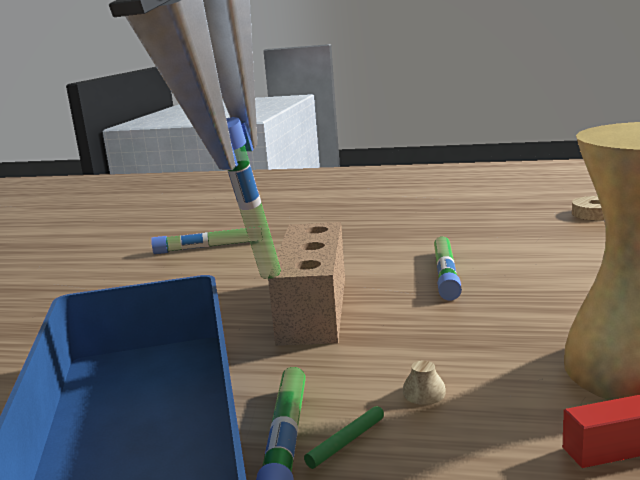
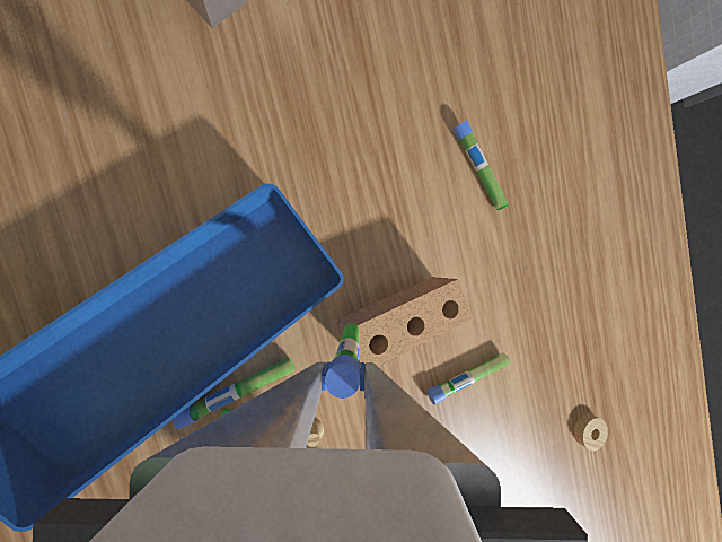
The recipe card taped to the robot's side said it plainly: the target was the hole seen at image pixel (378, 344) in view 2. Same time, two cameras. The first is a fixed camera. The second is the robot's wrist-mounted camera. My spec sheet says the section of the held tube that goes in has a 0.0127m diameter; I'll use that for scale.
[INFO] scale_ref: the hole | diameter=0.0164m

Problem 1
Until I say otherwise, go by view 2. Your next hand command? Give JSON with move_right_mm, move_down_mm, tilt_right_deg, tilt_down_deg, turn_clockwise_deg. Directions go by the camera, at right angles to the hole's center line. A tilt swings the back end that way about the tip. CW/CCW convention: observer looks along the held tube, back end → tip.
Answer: {"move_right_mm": 22.8, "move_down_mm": 13.0, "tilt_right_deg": 15, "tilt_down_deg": 1, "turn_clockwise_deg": 0}

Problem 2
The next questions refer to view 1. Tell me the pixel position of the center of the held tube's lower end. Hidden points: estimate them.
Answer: (270, 273)

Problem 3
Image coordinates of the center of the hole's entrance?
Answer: (307, 264)

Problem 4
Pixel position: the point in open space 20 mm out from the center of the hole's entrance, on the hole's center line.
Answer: (305, 233)

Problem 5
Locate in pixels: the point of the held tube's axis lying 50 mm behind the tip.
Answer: (248, 200)

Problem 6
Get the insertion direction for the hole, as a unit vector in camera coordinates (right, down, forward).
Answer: [0.08, 0.95, 0.32]

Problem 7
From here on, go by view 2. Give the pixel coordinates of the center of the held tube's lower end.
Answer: (351, 331)

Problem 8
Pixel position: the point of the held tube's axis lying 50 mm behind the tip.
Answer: (348, 349)

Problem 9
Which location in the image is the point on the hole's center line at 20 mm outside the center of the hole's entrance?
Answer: (387, 352)

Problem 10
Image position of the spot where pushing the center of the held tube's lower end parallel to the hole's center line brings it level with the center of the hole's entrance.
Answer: (351, 330)

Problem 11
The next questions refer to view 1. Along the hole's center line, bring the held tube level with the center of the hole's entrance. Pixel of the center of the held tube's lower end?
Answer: (271, 276)
